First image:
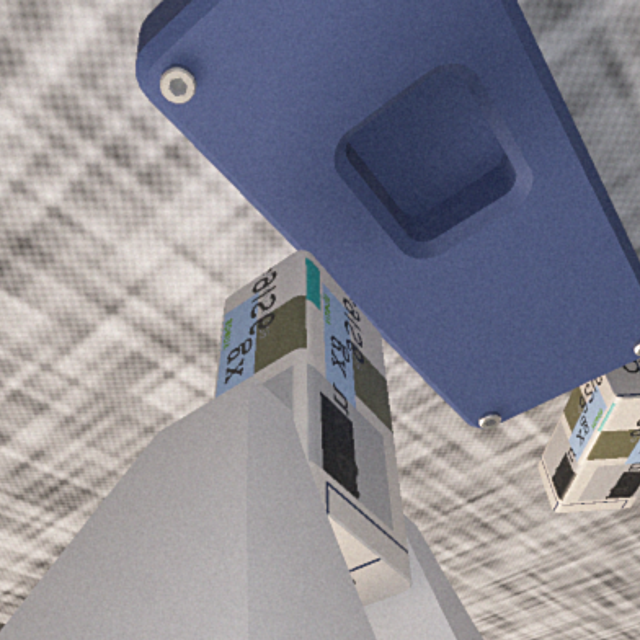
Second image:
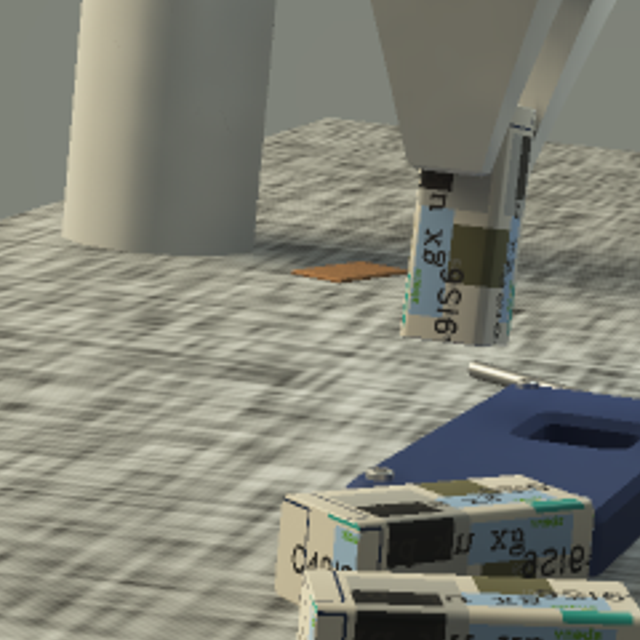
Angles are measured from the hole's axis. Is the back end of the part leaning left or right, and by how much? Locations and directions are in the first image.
Left, 3.2°
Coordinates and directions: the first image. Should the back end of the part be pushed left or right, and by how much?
Right, 3.2°
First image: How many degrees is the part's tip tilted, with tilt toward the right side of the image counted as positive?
3.2°
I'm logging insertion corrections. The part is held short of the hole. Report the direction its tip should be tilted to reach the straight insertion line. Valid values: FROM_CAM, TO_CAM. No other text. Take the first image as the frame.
TO_CAM
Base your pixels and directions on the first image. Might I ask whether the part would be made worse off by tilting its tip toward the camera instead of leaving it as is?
No
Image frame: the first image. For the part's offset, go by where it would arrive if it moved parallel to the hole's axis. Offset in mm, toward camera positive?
-10.0 mm
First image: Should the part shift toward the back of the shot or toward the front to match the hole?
Toward the front
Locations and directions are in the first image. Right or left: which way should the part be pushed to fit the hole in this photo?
It should be pushed to the right.
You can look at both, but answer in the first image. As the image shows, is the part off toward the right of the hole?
No
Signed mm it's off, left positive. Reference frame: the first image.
24.8 mm
